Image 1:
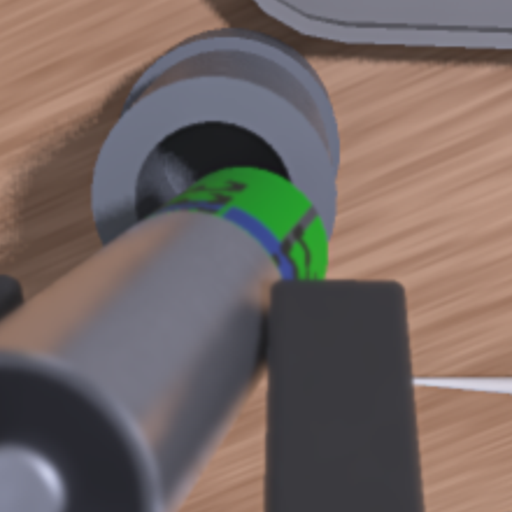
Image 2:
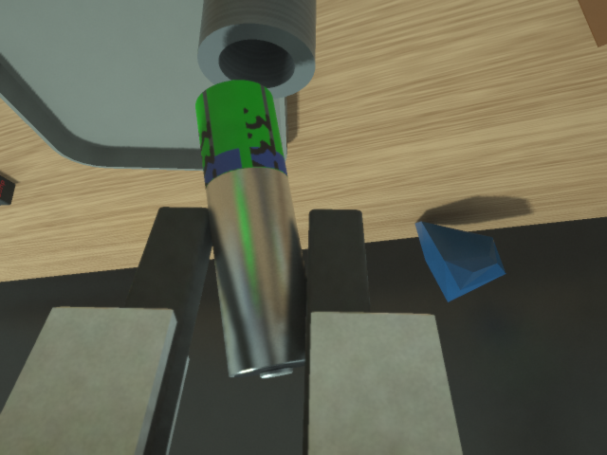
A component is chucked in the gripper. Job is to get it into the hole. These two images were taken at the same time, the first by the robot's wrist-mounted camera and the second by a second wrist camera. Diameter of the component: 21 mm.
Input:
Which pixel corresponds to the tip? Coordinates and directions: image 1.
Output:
(246, 249)

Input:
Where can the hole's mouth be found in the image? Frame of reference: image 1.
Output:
(214, 201)

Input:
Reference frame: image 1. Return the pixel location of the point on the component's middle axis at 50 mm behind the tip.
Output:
(112, 390)

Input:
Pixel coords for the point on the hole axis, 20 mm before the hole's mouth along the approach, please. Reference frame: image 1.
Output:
(204, 236)

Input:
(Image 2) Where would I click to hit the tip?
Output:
(234, 103)

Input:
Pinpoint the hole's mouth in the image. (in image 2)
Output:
(256, 65)

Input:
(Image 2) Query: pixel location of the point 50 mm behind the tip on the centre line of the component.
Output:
(262, 282)

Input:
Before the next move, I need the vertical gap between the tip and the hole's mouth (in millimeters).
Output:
15 mm

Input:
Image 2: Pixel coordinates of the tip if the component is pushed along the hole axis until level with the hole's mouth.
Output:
(238, 58)

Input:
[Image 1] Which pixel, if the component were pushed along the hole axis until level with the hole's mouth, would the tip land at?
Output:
(249, 223)

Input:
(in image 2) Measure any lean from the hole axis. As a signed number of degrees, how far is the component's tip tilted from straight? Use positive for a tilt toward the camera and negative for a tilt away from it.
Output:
-2°

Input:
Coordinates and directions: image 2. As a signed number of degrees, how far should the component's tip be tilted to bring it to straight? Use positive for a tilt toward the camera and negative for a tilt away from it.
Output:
+2°

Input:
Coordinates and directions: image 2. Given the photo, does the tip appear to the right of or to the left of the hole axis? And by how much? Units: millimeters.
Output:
left, 5 mm

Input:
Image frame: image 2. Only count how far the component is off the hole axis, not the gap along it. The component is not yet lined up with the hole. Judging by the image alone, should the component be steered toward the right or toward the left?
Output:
Toward the right

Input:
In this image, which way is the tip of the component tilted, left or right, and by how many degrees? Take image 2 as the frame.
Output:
Left, 11 degrees

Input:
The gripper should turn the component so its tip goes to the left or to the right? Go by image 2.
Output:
So the tip goes to the right.

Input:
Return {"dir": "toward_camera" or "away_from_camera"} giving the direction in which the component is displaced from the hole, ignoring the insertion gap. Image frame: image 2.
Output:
{"dir": "toward_camera"}

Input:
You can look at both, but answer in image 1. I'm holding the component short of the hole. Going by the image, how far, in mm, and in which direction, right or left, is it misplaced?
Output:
5 mm, right

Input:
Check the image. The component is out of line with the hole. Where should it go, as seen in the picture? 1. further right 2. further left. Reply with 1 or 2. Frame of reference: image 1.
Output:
2

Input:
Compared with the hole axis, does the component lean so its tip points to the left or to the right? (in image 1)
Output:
right

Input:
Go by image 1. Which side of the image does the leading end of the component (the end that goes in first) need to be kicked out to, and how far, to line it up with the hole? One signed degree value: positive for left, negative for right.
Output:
12°
